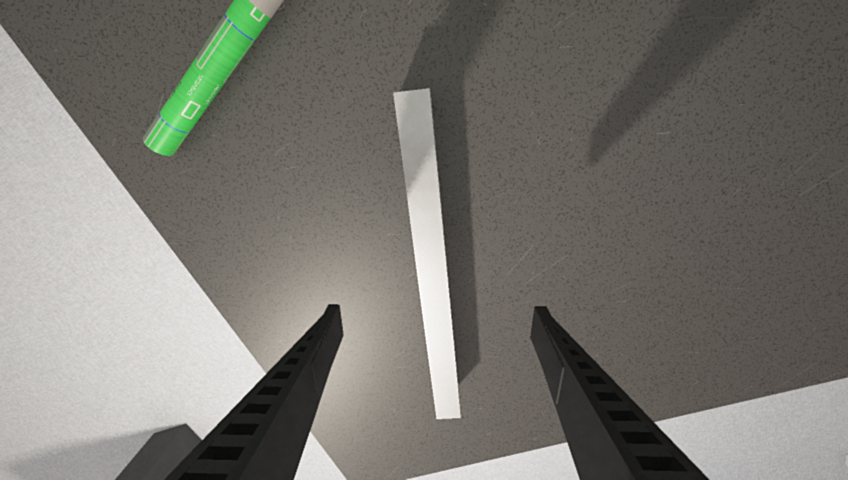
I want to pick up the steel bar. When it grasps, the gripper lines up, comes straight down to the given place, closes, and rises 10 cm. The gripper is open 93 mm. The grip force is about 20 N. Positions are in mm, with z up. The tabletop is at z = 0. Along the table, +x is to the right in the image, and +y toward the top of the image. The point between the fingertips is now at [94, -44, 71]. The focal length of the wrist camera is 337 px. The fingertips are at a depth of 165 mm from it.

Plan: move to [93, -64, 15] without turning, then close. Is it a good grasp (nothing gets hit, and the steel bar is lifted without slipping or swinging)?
Yes

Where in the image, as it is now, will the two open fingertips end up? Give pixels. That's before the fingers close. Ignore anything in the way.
[364, 293] and [504, 294]

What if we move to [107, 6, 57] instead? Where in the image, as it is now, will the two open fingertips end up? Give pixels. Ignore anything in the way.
[366, 214] and [565, 214]

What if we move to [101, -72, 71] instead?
[361, 364] and [540, 366]

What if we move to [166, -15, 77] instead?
[495, 276] and [713, 277]
